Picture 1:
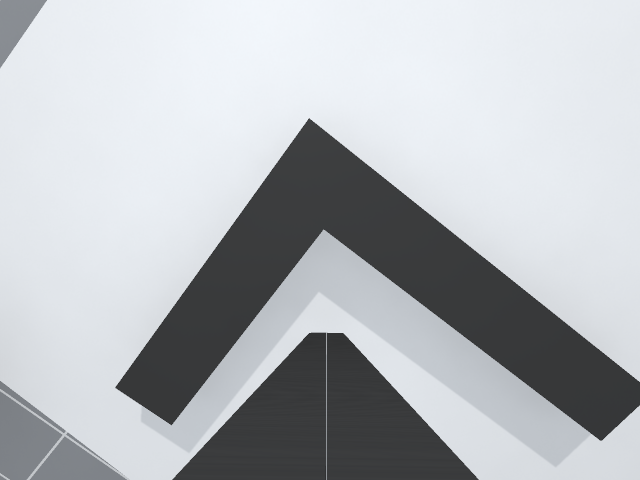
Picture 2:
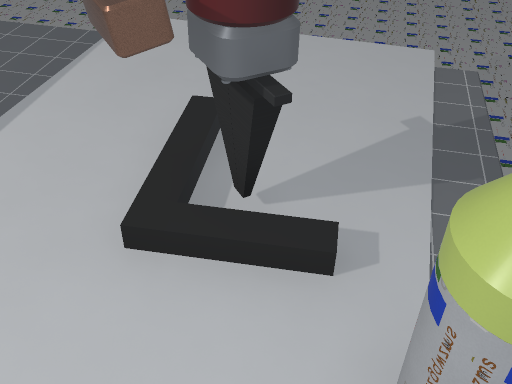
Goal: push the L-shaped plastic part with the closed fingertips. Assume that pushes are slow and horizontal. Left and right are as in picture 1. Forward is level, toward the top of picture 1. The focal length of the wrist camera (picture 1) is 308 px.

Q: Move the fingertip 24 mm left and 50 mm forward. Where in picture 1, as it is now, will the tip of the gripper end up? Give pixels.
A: [261, 209]

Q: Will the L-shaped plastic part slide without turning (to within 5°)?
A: No

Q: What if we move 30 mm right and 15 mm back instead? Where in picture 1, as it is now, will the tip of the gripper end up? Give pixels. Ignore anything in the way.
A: [399, 373]

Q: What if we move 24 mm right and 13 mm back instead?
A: [386, 367]

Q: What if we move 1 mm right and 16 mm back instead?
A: [328, 375]
